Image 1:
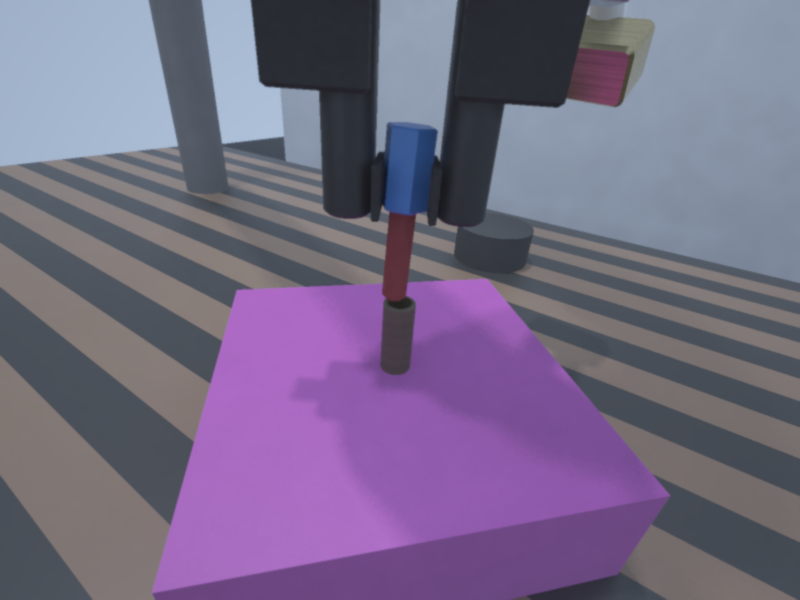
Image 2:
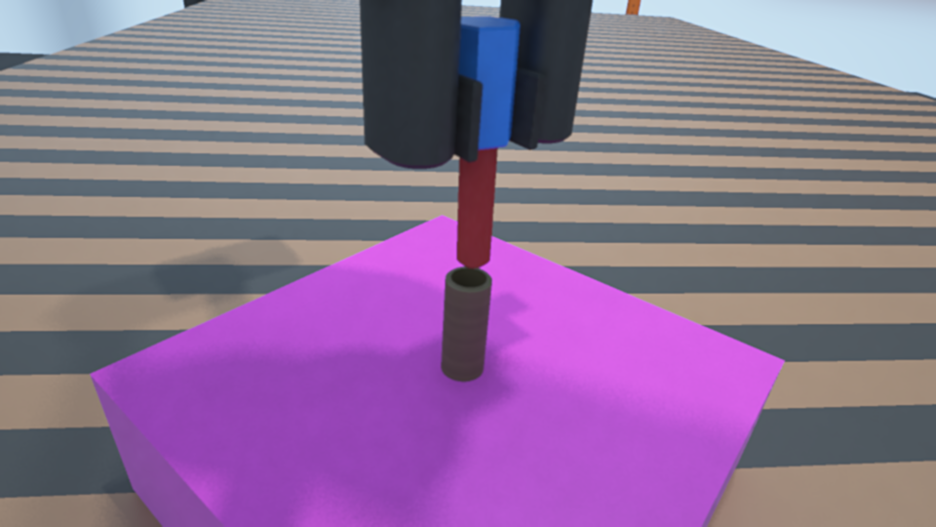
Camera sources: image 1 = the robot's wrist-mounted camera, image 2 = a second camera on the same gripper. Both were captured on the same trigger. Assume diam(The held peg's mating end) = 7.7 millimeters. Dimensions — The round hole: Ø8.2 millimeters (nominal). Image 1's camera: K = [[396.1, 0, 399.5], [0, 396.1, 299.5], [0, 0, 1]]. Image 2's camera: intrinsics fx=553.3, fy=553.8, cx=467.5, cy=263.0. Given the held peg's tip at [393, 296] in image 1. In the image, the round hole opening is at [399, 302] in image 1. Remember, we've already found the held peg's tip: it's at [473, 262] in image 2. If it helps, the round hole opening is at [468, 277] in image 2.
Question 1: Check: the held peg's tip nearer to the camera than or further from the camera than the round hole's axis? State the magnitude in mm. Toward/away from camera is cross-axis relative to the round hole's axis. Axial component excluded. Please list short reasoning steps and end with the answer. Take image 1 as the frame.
Image 1: bottom at [393, 296], round hole at [399, 302]
Image 2: bottom at [473, 262], round hole at [468, 277]
Let g be the gap along the axis, d the offset away from image 1's camera, and s the offset to the right in image 1
s ≈ -2.1 mm
In image 1 it looks 1.6 mm out along the axis: 0.86 g + 0.51 d = 1.6
In image 2 it looks 3.5 mm out along the axis: 0.85 g - 0.41 d - 0.34 s = 3.5
Solving: g = 2.6 mm, d = -1.3 mm
Final answer: nearer, 1.3 mm
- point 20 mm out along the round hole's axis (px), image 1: [403, 244]
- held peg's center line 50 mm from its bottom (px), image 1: [412, 126]
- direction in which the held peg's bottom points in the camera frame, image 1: [-0.10, 0.86, 0.50]
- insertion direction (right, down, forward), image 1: [-0.06, 0.86, 0.51]
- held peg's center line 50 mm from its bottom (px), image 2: [484, 23]
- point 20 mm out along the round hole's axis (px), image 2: [474, 195]
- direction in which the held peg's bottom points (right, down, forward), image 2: [-0.04, 0.84, 0.54]
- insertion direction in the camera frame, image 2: [-0.06, 0.86, 0.51]
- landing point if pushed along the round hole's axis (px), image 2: [472, 272]
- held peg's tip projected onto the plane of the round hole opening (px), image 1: [393, 304]
